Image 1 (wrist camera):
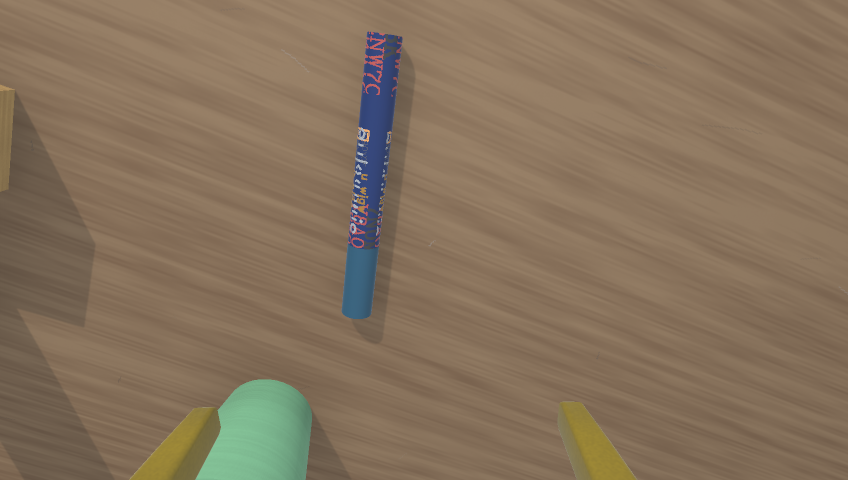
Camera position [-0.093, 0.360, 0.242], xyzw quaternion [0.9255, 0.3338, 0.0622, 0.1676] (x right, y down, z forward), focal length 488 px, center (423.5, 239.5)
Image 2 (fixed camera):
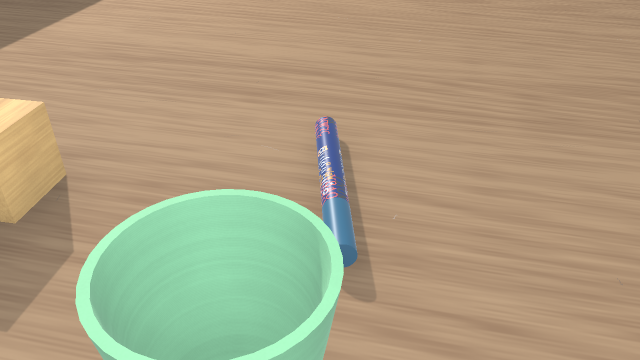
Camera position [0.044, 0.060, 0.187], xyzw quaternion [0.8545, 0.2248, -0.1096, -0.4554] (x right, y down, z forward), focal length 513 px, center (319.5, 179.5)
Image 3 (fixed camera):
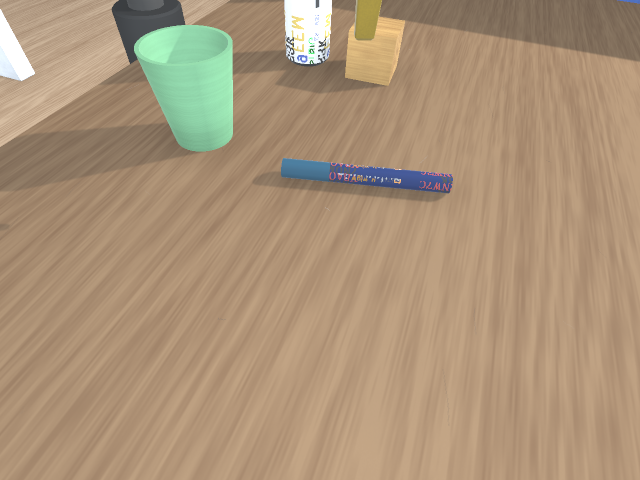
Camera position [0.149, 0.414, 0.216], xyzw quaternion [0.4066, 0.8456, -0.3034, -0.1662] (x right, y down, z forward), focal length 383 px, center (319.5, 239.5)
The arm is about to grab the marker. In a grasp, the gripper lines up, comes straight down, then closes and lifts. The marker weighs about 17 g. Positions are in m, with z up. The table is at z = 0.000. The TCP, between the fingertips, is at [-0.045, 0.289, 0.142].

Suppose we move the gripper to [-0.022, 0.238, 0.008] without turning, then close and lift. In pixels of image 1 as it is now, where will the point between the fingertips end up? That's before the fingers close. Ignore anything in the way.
[380, 326]

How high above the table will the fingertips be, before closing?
0.008 m

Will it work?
No
